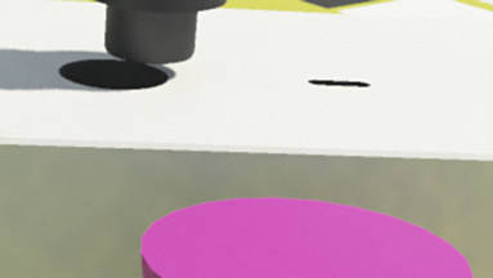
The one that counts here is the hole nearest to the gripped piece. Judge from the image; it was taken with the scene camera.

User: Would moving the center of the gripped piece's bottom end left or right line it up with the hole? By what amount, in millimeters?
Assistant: Left, 4.5 mm

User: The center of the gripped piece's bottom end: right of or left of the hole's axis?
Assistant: Right

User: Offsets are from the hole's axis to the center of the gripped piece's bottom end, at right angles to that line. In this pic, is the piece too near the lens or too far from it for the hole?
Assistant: Too far

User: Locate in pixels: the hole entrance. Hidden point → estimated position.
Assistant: (113, 74)

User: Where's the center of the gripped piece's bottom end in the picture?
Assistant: (149, 52)

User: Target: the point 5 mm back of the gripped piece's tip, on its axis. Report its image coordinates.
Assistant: (151, 15)

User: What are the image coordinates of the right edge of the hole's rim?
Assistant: (166, 77)

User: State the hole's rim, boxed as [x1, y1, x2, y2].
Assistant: [61, 59, 166, 89]

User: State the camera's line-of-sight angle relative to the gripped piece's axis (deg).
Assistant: 75 degrees

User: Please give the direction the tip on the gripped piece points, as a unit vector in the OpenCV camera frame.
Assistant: [-0.08, 0.90, 0.42]

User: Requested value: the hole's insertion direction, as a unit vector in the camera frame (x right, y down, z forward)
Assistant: [-0.08, 0.90, 0.42]

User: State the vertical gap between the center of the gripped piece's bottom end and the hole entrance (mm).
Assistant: 2.7 mm

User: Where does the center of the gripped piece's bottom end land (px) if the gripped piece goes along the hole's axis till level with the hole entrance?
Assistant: (147, 71)

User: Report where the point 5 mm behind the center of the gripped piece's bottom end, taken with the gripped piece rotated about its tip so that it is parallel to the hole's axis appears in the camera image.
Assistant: (151, 15)

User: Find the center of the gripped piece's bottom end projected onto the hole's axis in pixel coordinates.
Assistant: (114, 54)
